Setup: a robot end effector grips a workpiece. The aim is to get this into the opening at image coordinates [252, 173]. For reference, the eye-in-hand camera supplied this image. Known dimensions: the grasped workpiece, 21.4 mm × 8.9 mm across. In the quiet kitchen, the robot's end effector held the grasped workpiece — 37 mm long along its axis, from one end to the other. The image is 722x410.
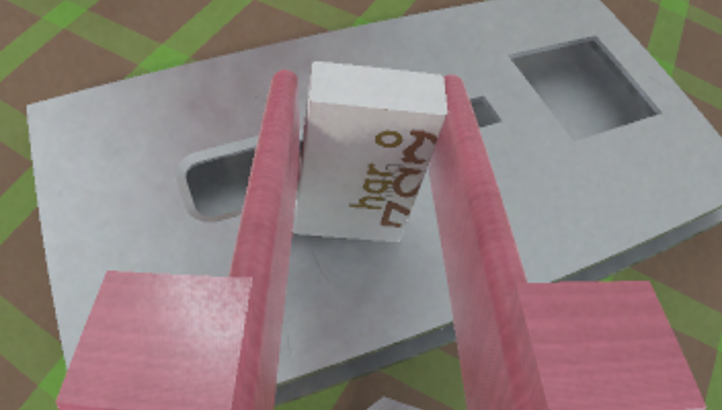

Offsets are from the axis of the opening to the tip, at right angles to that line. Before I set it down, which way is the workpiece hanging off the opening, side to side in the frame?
Right
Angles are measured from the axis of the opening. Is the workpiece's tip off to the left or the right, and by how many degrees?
The left, 3°
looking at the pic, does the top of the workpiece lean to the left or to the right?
right
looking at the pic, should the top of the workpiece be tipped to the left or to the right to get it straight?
left
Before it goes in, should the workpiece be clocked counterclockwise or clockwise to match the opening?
counterclockwise
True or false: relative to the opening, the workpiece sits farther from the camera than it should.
False
